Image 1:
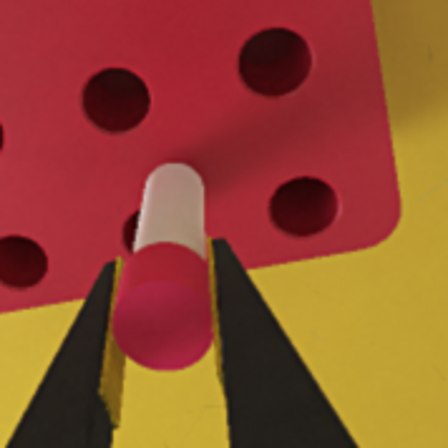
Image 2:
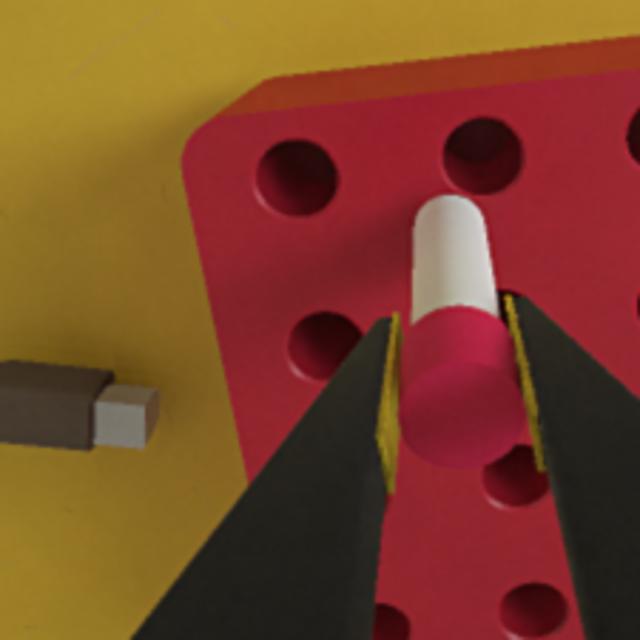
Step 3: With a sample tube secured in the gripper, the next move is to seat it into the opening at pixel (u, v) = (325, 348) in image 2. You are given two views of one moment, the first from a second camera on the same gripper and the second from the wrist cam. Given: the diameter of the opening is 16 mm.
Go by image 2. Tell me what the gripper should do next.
Tilt the sample tube's rear end 4° nearer to the camera, pivoting on its tip. Move the sample tube 21 mm to the left and 31 mm further from the camera. Then push it straight in.
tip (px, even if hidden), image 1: [174, 188]
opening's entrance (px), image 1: [275, 63]
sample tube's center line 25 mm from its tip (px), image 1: [171, 230]
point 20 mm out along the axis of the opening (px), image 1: [286, 90]
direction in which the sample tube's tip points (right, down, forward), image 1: [0.15, -0.31, 0.94]
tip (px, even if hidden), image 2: [449, 225]
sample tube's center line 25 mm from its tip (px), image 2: [453, 282]
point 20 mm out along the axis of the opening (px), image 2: [312, 397]
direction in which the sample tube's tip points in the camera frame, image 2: [-0.06, -0.34, 0.94]
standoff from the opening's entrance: 2 mm
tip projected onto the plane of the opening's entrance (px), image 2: [449, 223]
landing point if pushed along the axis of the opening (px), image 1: [174, 186]
